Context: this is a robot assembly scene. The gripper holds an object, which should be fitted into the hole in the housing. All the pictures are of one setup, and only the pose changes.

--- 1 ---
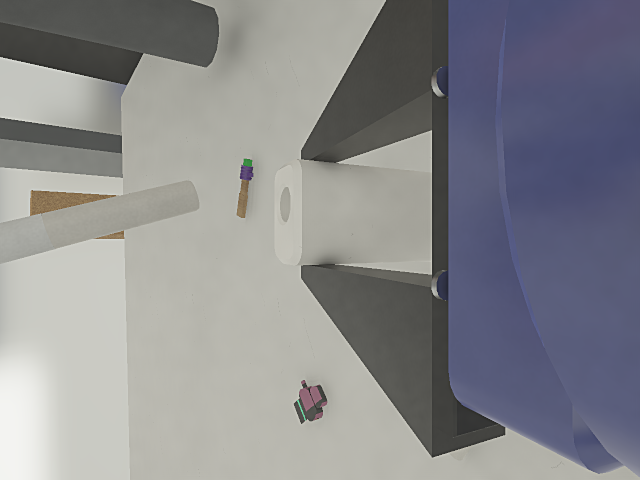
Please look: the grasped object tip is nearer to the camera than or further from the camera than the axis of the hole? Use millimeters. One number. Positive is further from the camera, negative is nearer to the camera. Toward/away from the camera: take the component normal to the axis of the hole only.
-4
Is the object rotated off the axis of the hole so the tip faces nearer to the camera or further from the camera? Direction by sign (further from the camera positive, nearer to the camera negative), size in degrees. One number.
4
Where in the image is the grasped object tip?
(194, 194)
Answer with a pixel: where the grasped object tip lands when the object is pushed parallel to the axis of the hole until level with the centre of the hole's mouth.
(287, 199)
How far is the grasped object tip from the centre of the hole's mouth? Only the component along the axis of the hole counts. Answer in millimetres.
30 mm

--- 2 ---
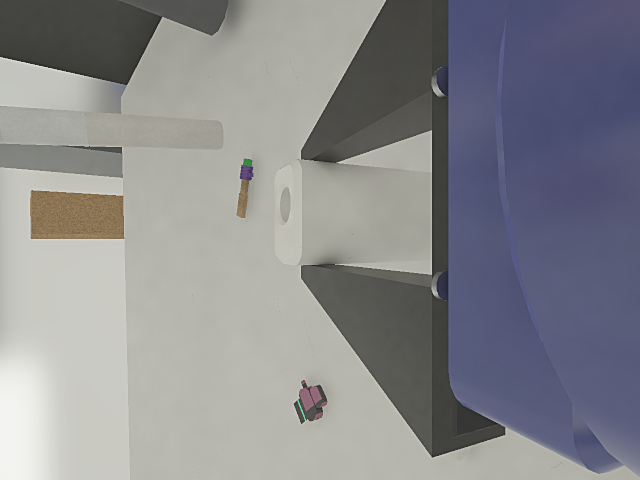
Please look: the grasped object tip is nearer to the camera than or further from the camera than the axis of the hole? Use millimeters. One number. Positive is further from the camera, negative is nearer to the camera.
8
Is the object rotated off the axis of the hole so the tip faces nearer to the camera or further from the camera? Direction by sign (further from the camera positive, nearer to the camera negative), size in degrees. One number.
1
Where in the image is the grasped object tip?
(220, 135)
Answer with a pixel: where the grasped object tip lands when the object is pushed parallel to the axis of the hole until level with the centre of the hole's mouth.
(279, 142)
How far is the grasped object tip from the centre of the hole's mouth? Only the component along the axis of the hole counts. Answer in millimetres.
21 mm

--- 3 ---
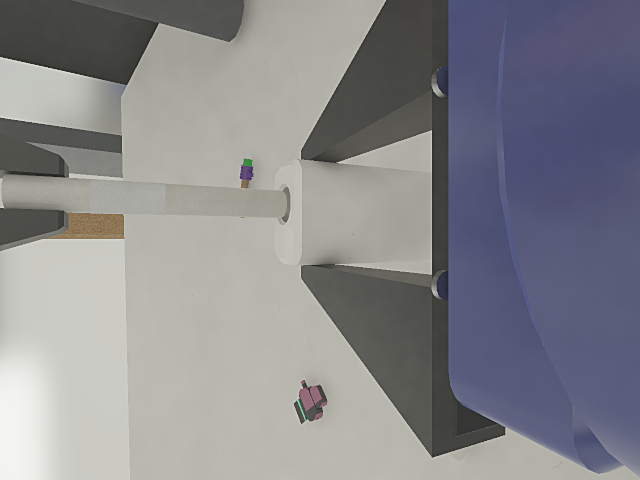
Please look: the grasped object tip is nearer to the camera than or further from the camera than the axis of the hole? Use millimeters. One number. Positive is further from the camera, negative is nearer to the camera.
0
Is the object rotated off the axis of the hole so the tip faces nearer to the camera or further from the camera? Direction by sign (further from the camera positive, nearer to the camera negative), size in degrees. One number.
0
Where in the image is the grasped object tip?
(282, 204)
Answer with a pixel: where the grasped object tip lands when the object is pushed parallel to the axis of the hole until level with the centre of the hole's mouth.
(283, 204)
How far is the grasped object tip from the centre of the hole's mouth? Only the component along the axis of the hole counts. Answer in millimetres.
0 mm

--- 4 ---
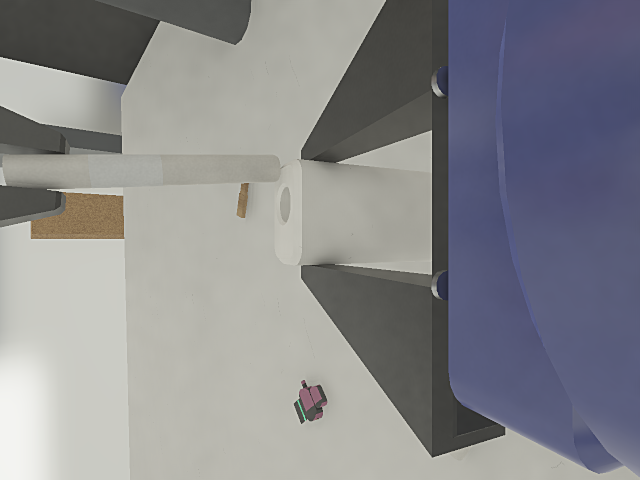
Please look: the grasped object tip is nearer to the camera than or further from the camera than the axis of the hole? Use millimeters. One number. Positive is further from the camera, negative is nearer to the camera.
6
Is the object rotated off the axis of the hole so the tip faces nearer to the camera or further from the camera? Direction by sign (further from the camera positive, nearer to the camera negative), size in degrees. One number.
1
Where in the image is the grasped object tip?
(276, 168)
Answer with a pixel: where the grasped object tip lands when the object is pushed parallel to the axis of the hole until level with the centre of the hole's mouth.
(279, 168)
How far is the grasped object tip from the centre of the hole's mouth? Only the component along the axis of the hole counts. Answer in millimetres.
1 mm

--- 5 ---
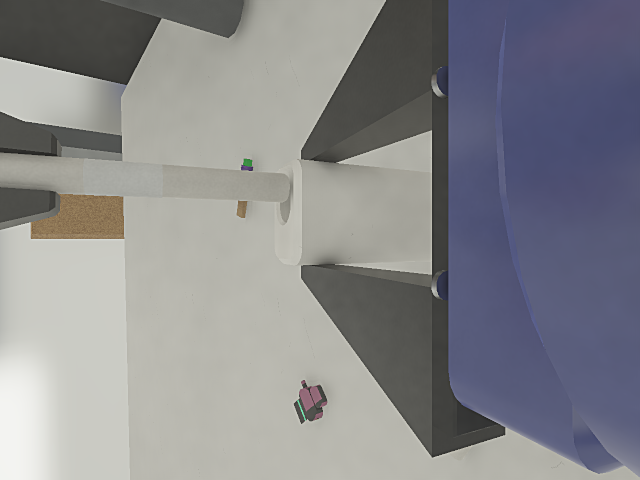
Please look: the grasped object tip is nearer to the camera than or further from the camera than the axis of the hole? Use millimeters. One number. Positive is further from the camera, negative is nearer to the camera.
-5
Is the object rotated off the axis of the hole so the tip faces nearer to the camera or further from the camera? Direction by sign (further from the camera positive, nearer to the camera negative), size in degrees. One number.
0
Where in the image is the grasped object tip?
(285, 188)
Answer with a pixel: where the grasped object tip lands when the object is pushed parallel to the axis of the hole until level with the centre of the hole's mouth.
(288, 188)
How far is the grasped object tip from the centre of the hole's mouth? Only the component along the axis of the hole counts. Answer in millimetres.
1 mm

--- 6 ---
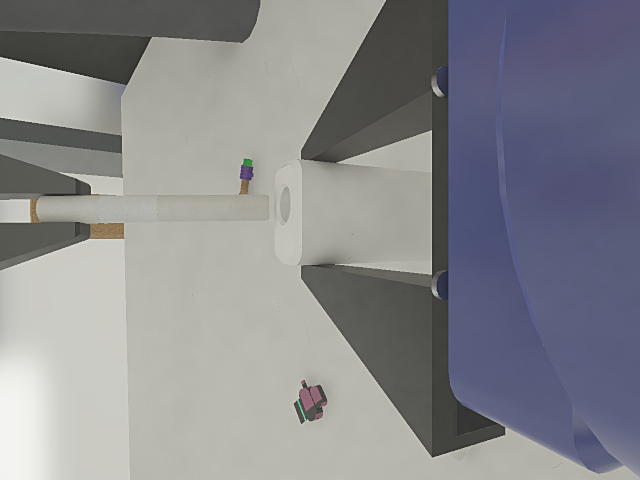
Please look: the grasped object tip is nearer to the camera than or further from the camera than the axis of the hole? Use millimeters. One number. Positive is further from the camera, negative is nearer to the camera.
9
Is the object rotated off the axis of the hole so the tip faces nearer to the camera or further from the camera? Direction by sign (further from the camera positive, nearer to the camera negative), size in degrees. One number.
-19
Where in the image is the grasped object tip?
(269, 207)
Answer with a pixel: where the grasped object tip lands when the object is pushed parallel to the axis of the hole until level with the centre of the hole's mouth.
(274, 207)
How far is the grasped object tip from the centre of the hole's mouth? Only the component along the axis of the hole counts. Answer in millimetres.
2 mm
